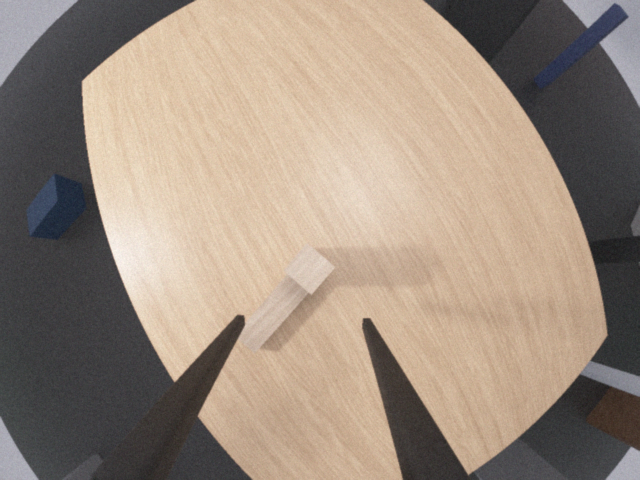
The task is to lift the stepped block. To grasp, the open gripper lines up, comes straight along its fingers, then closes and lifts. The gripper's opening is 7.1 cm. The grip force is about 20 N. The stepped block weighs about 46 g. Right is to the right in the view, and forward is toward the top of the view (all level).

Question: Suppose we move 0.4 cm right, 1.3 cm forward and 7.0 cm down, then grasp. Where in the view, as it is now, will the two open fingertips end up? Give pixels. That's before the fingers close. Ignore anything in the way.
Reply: (271, 287) and (354, 289)

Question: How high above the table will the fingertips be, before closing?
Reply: 2.3 cm

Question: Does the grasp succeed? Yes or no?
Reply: No

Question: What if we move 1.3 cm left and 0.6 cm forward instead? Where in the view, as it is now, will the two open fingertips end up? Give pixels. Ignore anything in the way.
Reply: (224, 309) and (340, 314)

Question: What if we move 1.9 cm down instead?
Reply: (252, 314) and (357, 316)

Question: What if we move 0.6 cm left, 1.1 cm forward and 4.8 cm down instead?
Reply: (254, 293) and (345, 295)

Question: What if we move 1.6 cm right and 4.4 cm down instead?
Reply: (281, 308) and (374, 309)

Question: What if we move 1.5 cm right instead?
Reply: (268, 321) and (386, 322)

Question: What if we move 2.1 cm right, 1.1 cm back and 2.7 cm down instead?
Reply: (284, 327) and (384, 327)

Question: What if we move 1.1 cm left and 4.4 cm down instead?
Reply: (246, 307) and (338, 310)

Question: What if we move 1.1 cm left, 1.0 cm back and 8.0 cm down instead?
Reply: (257, 311) and (335, 313)
